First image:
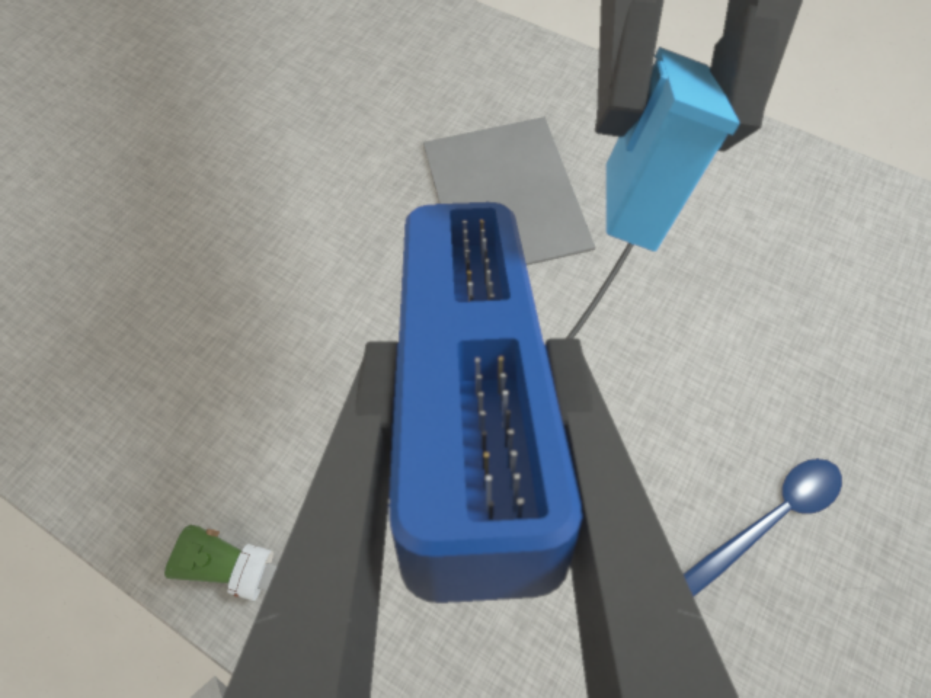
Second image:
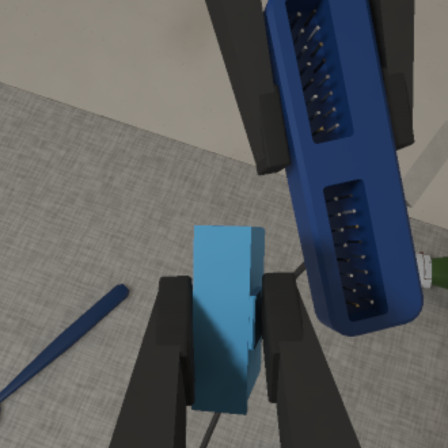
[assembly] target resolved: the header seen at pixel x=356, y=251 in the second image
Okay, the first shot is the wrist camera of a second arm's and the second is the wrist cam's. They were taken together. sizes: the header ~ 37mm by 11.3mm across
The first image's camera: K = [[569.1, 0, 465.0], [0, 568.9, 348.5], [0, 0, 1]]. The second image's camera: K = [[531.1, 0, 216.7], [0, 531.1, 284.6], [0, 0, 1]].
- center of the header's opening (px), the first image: [477, 249]
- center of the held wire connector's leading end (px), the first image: [628, 203]
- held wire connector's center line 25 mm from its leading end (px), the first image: [688, 89]
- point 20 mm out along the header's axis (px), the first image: [476, 163]
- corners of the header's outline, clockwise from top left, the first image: [449, 209], [495, 207], [511, 300], [454, 302]
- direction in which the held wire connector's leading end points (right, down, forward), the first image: [-0.27, 0.70, 0.66]
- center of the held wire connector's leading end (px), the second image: [241, 300]
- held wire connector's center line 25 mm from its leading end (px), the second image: [222, 319]
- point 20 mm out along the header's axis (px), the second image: [387, 252]
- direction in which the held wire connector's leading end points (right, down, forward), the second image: [0.20, -0.13, 0.97]
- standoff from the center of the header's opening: 7 mm
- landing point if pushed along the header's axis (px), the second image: [237, 297]
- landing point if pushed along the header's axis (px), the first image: [622, 231]
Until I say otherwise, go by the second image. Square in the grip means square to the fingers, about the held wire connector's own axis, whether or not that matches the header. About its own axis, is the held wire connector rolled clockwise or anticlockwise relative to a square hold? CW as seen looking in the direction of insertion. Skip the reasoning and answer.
clockwise
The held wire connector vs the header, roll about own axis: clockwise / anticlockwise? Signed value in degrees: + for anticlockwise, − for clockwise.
-14
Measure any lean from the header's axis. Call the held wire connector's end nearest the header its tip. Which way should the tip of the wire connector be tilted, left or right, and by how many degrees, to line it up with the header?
Left, 17 degrees
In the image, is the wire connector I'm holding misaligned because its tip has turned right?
Yes
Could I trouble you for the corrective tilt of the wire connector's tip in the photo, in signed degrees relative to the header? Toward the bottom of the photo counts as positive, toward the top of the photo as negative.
+3°
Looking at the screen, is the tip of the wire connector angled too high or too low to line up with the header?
Too high
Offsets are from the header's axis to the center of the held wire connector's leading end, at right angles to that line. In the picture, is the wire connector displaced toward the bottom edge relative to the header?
Yes
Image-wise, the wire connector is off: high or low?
Low
